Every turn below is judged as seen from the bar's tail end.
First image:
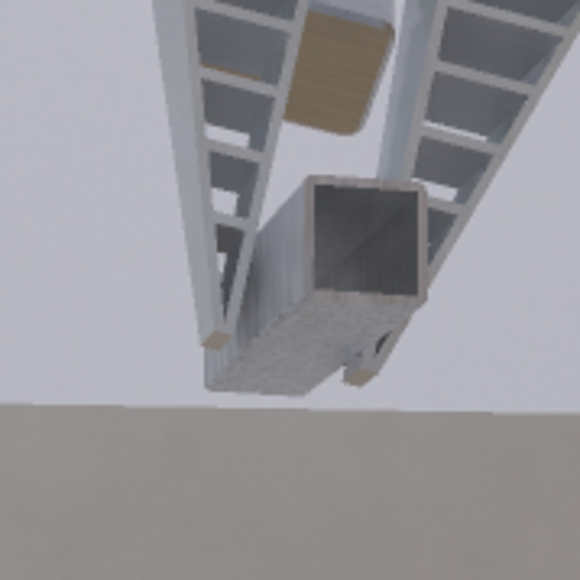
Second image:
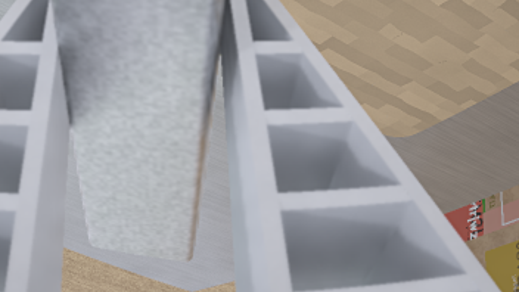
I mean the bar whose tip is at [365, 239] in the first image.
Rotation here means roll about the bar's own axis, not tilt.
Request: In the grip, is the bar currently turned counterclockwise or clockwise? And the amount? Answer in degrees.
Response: Clockwise, 11 degrees
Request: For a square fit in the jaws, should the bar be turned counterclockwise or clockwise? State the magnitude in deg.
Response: Counterclockwise, 11 degrees
